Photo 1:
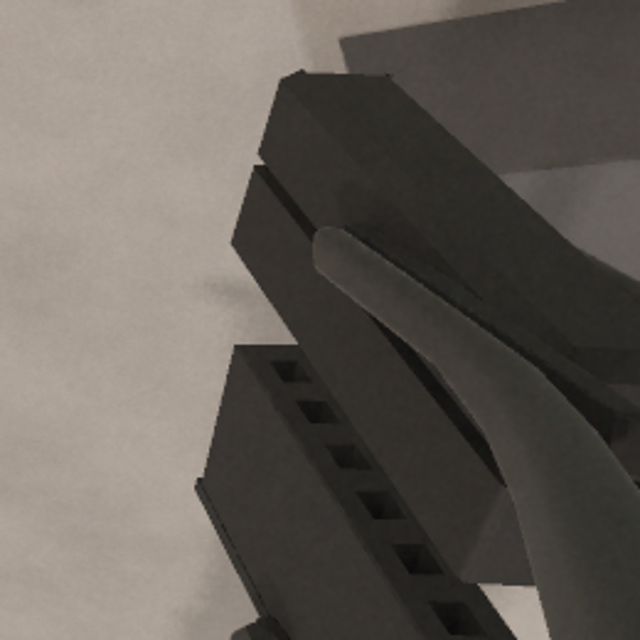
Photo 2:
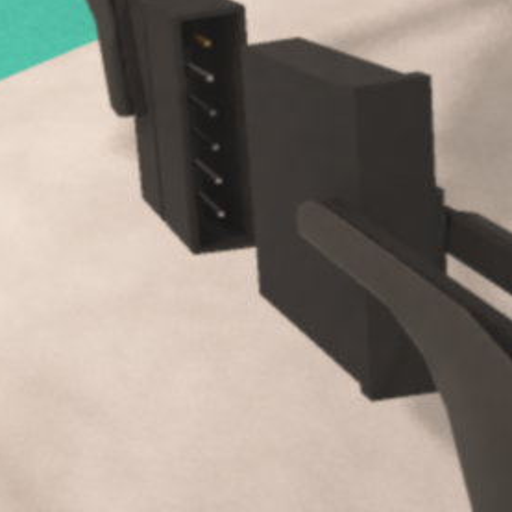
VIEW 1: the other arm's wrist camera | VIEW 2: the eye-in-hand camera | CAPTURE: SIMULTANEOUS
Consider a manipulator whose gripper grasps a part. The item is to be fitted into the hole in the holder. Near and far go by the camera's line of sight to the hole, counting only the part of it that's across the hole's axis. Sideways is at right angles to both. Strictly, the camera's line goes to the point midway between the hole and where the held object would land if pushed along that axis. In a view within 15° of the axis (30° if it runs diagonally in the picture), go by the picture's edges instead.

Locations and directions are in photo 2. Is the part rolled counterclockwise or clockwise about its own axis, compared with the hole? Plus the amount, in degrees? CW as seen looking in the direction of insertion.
0°
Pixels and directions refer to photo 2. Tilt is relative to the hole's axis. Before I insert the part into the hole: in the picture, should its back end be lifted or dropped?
Dropped
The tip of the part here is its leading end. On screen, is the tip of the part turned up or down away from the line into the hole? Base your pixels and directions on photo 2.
down
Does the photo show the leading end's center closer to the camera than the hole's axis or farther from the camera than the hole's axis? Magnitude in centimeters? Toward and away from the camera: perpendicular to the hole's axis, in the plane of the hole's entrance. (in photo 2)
0.22 cm farther
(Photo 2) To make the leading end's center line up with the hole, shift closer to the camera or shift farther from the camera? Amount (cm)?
0.22 cm closer
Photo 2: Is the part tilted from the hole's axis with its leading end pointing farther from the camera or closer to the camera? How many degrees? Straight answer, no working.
2° closer
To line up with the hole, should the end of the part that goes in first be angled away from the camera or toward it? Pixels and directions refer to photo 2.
away
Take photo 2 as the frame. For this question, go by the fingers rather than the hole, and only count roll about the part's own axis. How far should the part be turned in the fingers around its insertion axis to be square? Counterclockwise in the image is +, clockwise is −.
-11°
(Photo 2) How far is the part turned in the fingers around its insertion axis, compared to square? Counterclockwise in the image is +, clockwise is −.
11°
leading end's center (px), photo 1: (364, 480)
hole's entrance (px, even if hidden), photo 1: (384, 387)
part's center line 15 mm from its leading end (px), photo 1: (332, 580)
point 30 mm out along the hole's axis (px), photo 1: (302, 593)
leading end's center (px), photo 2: (277, 167)
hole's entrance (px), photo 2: (218, 133)
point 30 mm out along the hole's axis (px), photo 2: (327, 213)
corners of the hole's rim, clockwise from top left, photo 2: (180, 20), (238, 12), (255, 241), (199, 248)
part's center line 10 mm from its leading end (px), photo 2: (320, 194)
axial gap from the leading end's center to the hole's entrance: 1.34 cm
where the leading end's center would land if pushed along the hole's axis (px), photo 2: (233, 135)
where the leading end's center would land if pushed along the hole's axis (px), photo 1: (403, 383)
